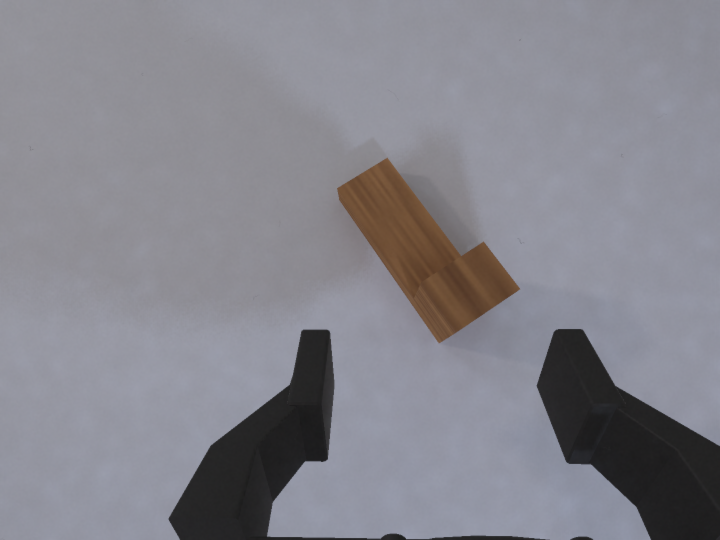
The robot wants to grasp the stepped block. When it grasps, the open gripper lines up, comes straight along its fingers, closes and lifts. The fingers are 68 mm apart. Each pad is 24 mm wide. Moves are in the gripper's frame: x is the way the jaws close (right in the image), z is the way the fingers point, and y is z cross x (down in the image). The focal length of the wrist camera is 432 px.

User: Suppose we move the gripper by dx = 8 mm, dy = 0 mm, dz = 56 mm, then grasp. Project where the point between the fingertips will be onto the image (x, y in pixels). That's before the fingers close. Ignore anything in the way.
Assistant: [439, 262]

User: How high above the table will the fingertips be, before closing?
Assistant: 23 mm

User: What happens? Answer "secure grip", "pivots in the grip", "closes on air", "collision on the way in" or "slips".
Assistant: secure grip

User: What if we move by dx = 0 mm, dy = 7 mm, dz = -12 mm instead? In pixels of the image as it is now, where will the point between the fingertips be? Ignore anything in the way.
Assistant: [440, 404]
